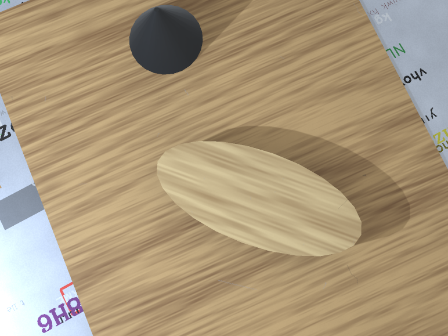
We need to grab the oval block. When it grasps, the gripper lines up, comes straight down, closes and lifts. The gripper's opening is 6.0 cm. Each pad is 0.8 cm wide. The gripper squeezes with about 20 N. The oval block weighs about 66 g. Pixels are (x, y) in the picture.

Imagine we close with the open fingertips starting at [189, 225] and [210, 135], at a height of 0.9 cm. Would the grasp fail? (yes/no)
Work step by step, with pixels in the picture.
Way in: clear.
The fingers overlap it by 0.8 cm from their tips.
Width at the pads: 5.0 cm
Once gripped, the pads press on it about 15° from head-on.
Weight: about 66 g
Center of mass: [257, 198], 3.9 cm horizontally from the middle of where it's gripped
The pads can hold that.
Answer: no
